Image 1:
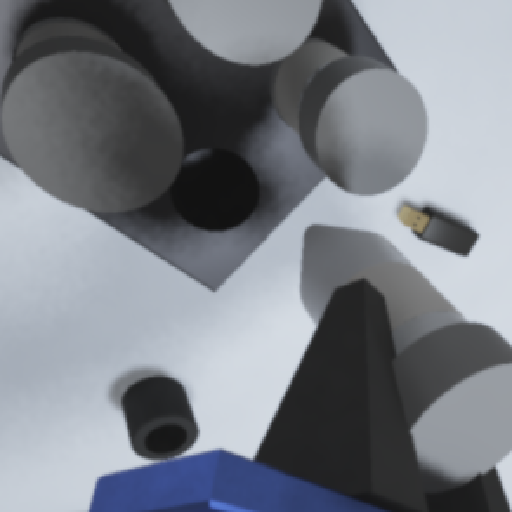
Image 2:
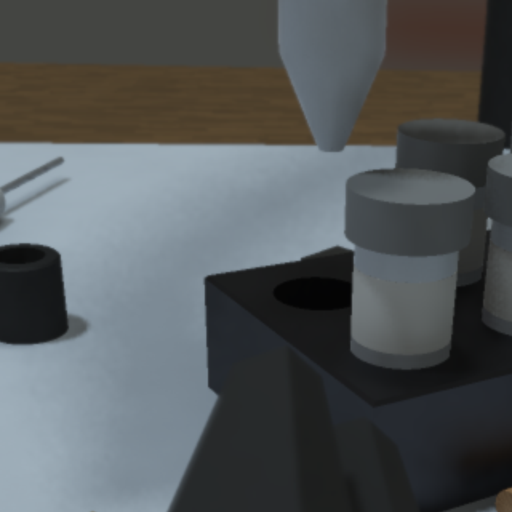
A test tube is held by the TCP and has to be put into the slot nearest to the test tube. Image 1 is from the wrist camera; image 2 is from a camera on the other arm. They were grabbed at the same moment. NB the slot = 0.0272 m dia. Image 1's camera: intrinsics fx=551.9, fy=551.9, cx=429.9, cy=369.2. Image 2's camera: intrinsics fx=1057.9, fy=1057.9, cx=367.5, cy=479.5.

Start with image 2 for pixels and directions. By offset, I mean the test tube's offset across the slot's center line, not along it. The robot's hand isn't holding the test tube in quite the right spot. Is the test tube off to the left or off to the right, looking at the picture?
It's off to the right.
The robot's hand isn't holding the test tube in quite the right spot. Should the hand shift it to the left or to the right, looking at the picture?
It should shift it to the left.
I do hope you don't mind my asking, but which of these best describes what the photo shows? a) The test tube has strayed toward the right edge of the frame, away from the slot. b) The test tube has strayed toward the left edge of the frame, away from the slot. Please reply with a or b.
a
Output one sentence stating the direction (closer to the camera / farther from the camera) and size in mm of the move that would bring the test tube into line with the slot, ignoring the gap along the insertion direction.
Move it 16 mm farther from the camera.
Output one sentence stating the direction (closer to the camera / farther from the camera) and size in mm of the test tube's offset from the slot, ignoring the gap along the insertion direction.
The test tube is 16 mm closer to the camera.
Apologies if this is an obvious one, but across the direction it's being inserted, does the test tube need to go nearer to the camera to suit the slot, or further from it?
further
